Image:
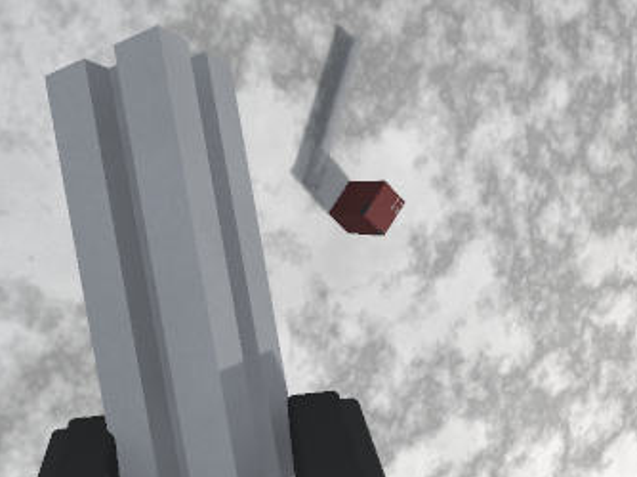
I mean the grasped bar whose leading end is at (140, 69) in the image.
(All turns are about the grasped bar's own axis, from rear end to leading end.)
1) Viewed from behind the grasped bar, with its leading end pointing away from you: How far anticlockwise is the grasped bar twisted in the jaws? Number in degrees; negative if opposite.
28
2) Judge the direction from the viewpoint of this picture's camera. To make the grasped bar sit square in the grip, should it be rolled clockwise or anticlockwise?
clockwise
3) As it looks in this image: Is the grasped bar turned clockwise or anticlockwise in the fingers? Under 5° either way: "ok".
anticlockwise
